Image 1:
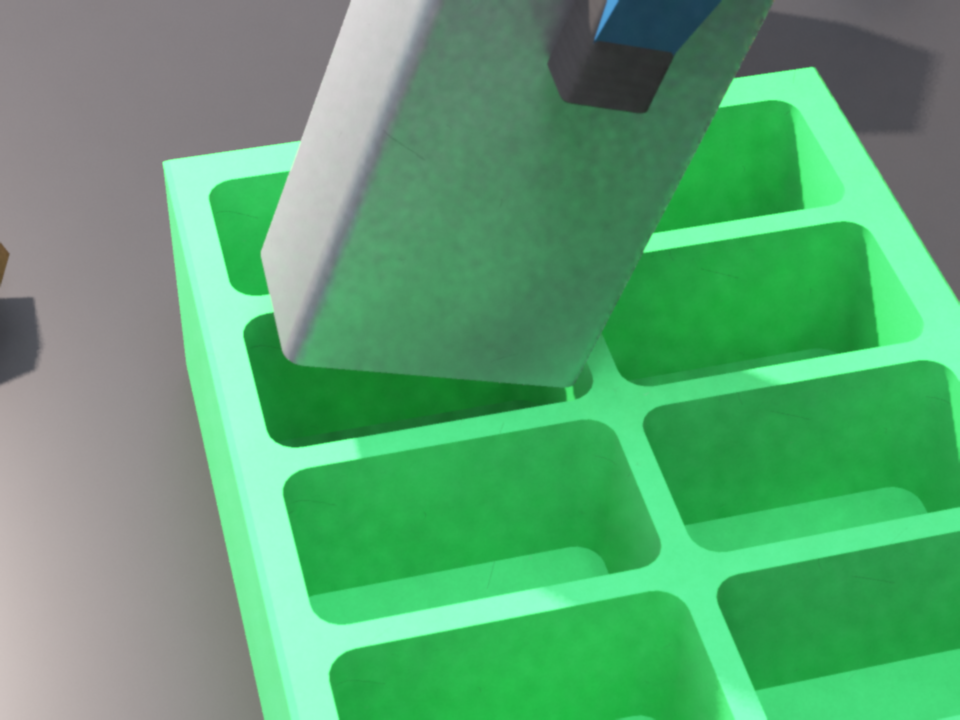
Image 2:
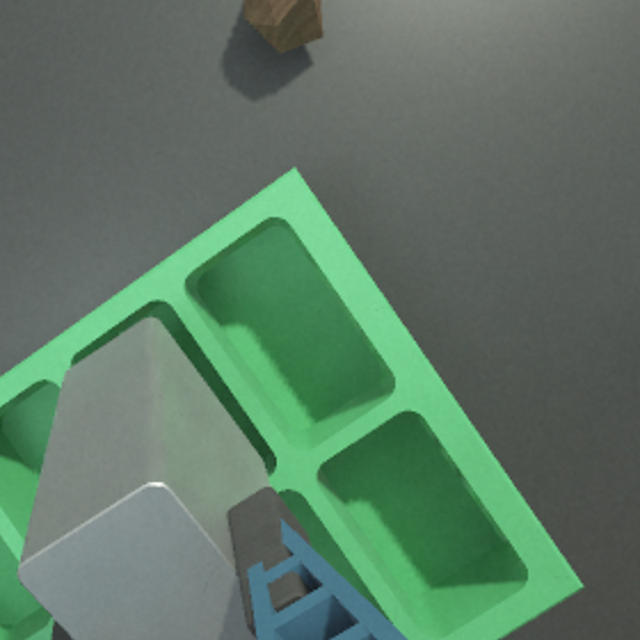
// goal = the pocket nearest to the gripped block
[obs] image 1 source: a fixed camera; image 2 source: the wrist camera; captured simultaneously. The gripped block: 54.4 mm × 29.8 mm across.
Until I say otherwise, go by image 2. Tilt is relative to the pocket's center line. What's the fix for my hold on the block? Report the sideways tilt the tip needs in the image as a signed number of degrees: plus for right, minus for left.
9°
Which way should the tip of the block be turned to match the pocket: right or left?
Right
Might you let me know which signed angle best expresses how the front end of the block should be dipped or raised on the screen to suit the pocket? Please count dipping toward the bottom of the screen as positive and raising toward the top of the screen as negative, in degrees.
+16°
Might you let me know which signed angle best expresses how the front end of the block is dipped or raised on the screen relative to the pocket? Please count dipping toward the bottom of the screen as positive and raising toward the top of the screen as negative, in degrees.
-16°
